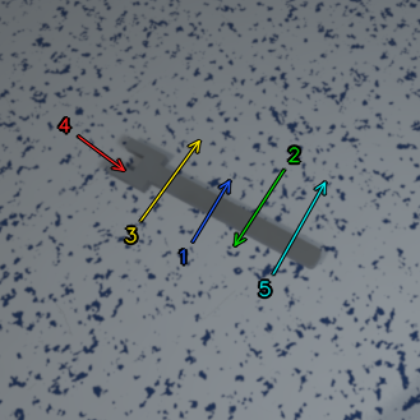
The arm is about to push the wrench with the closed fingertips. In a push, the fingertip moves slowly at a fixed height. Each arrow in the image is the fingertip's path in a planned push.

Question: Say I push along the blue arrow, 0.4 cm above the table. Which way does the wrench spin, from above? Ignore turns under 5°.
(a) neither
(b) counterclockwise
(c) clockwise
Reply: b
